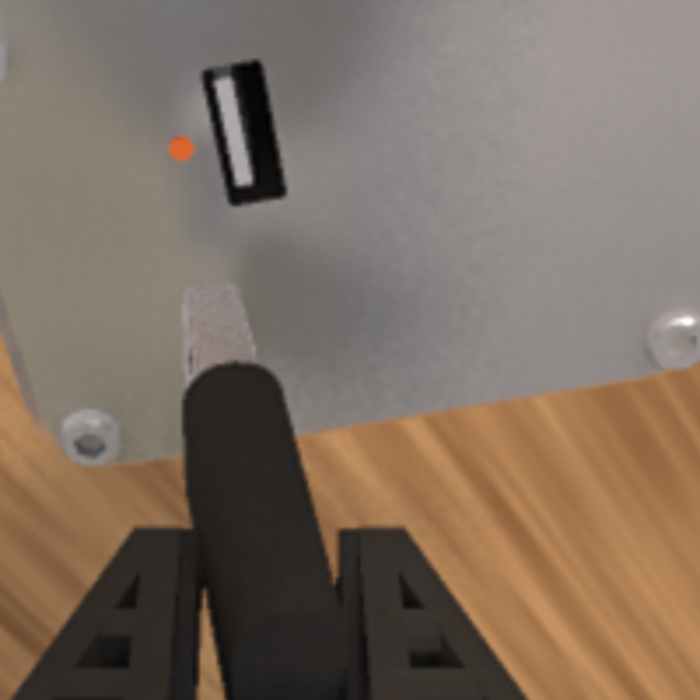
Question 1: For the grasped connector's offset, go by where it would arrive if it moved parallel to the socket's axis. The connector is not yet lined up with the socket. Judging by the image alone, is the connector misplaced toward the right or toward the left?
Toward the left

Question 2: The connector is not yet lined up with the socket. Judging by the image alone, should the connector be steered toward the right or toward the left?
Toward the right

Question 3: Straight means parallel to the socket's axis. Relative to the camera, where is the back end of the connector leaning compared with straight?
Away from the camera

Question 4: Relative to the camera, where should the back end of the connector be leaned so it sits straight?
Toward the camera

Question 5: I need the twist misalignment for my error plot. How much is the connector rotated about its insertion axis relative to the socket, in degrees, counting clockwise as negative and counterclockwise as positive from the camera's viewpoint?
-10°

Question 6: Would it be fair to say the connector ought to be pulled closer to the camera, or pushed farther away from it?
pulled

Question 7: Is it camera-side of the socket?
No.

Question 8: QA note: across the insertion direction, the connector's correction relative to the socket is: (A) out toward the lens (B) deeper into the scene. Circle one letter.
A

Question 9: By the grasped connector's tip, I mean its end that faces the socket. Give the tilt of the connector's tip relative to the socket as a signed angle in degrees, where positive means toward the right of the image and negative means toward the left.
-7°
